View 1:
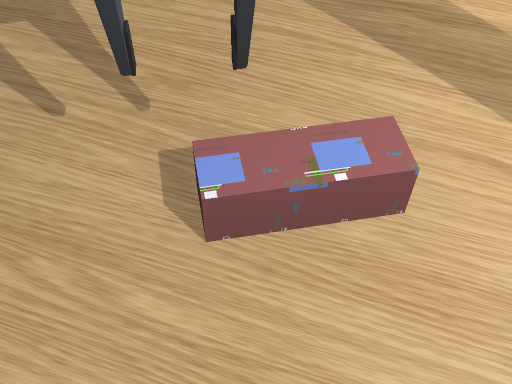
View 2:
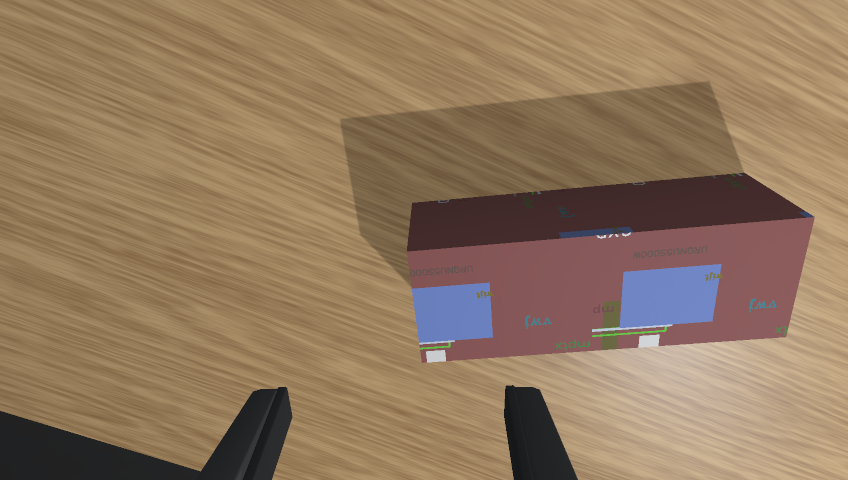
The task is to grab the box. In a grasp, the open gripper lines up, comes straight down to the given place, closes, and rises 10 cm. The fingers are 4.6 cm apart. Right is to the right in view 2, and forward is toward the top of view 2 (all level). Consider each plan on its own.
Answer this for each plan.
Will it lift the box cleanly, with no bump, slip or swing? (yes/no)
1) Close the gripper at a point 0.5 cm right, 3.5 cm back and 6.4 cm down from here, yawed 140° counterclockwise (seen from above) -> no
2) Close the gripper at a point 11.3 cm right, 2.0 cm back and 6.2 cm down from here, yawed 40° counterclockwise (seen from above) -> no
